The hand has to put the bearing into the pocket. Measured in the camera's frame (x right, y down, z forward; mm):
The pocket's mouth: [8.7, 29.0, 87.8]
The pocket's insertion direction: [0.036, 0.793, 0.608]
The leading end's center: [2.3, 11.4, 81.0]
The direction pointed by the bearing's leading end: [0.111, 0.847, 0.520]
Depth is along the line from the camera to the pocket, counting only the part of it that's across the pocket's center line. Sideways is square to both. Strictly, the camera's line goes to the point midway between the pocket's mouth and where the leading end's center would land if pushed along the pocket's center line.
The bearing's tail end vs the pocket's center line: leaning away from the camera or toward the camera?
away
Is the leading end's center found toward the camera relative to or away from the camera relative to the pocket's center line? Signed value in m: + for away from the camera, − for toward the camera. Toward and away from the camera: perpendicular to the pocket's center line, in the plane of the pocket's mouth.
0.0050
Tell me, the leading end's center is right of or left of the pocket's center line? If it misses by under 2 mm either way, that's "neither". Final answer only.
left
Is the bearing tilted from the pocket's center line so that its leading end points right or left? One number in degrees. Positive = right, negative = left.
5
